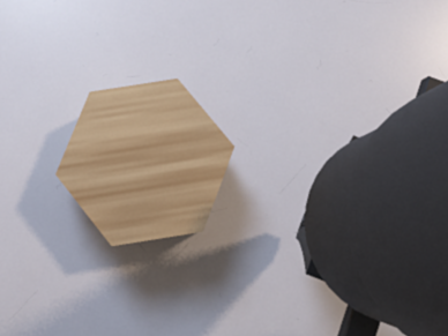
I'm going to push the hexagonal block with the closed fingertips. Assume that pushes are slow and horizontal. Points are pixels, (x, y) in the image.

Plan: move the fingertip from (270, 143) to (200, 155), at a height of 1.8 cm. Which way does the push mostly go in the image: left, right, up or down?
left

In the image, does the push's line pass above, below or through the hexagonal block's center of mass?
Through it

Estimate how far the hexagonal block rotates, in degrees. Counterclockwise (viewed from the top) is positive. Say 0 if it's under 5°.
0
